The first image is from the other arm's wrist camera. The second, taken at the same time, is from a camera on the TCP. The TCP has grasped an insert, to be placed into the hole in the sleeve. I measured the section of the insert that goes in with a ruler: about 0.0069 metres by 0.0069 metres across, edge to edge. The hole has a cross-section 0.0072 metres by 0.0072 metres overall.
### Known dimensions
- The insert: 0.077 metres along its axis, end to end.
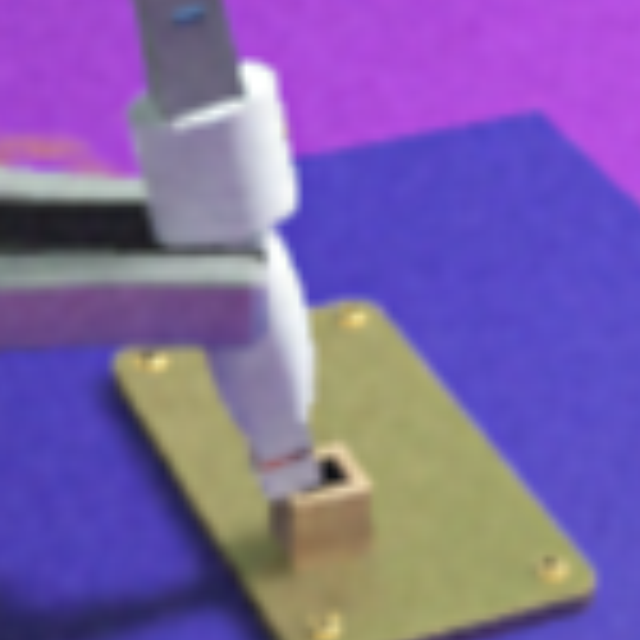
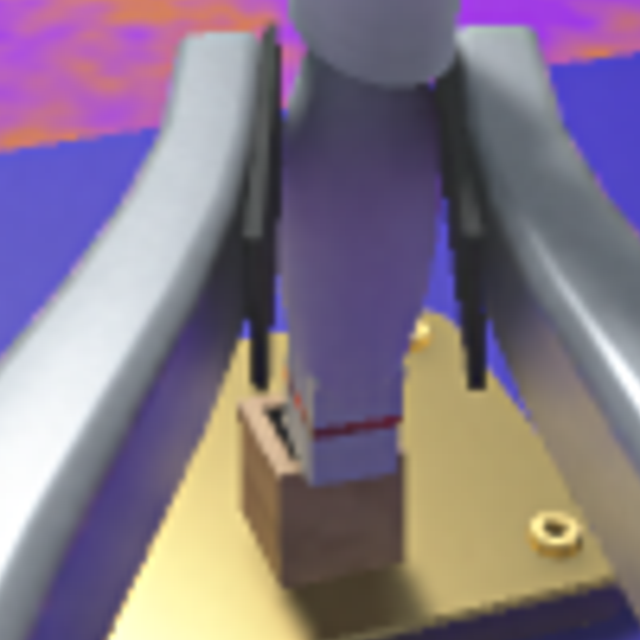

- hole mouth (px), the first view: [318, 474]
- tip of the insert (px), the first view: [286, 477]
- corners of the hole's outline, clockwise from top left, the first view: [281, 466], [334, 453], [355, 483], [302, 496]
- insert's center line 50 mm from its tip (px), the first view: [206, 127]
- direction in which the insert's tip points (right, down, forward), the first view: [0.14, 0.72, 0.68]
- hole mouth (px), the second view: [319, 424]
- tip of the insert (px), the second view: [338, 449]
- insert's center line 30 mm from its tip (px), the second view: [362, 124]
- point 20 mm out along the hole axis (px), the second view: [316, 198]
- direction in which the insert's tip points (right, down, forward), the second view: [-0.02, 0.90, 0.44]
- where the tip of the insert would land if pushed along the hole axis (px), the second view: [338, 456]
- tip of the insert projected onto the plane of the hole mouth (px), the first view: [286, 482]
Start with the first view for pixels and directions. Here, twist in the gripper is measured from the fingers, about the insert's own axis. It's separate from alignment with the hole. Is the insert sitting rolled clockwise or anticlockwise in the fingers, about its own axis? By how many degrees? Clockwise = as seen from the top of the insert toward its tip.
Can't tell exactly from this view: probably between 2.0 degrees clockwise and 26.0 degrees anticlockwise. A closer look or another angle would help.
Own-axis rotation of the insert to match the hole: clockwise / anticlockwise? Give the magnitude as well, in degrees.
Unclear from this view: probably between 15.0 degrees clockwise and 13.0 degrees anticlockwise. I'd look again from closer, or from another side.
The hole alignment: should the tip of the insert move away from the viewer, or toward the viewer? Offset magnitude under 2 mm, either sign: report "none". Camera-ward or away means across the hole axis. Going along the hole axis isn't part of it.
none
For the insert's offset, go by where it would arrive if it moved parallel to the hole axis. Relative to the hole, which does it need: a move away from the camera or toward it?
away
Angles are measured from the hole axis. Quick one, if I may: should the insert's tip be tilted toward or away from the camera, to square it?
Toward
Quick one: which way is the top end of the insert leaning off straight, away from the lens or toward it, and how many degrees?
Toward the lens, 3.6°
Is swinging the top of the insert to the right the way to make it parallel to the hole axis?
yes
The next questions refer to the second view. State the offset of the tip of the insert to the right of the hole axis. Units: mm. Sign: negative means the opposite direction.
1
